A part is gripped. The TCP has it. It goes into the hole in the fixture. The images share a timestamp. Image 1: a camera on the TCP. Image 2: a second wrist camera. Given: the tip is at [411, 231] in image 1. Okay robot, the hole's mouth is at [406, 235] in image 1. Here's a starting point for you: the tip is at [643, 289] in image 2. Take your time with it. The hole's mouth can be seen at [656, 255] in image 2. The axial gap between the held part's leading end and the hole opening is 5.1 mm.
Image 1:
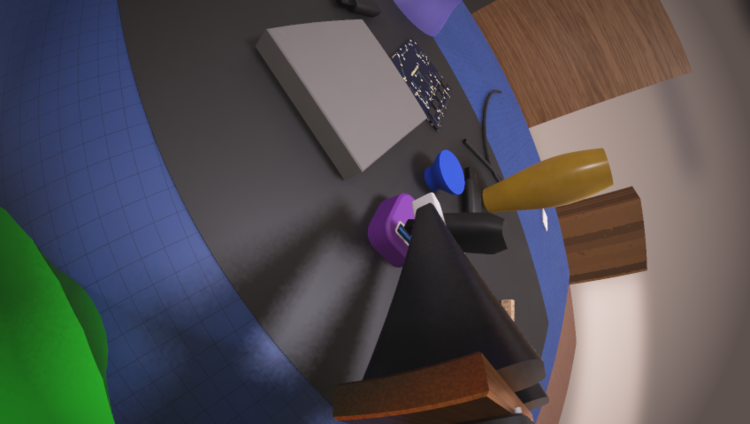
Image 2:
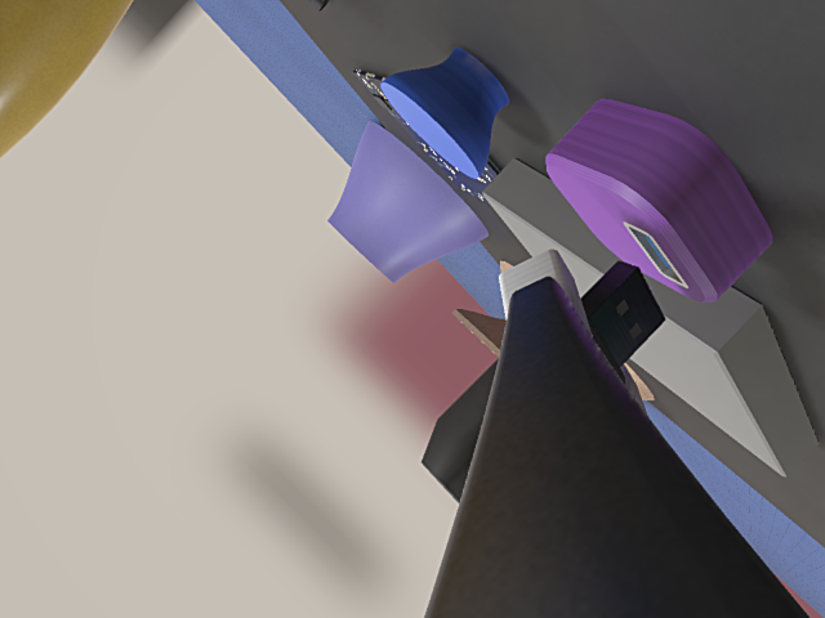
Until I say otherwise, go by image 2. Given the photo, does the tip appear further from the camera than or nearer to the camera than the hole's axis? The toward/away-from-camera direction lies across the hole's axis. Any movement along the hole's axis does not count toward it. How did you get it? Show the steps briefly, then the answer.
Image 2: tip at [643, 289], hole at [656, 255]
Image 1: tip at [411, 231], hole at [406, 235]
Let g be the gap along the axis, d the offset away from image 2's camera, and s the offset to the right in image 2
s ≈ 2.1 mm
In image 2 it looks 5.2 mm out along the axis: 0.97 g + 0.23 d = 5.2
In image 1 it looks -1.1 mm across the axis (down is positive): -1.0 d - 0.05 s = -1.1
Solving: g = 5.1 mm, d = 1.0 mm
Final answer: Further
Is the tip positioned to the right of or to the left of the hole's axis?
Right
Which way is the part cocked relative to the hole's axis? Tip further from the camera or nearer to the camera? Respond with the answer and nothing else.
Further
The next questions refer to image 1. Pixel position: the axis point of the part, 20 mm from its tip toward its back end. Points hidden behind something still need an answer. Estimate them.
[452, 233]
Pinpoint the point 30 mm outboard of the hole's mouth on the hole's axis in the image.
[464, 222]
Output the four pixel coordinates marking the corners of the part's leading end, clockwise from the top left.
[407, 218], [419, 236], [415, 244], [403, 226]
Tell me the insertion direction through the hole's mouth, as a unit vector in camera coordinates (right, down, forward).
[-0.68, 0.22, 0.70]
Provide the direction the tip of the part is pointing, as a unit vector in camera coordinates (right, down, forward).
[-0.71, 0.02, 0.70]
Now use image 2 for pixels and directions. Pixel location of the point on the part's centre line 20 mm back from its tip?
[554, 380]
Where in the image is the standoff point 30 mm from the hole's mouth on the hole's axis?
[520, 397]
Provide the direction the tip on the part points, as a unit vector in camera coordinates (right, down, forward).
[0.71, -0.68, 0.16]
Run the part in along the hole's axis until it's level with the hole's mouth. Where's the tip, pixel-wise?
[666, 265]
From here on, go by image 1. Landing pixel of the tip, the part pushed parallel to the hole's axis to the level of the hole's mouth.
[403, 233]
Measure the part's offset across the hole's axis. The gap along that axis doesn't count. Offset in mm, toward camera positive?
2.1 mm
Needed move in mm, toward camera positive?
-2.1 mm
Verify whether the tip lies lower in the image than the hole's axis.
No
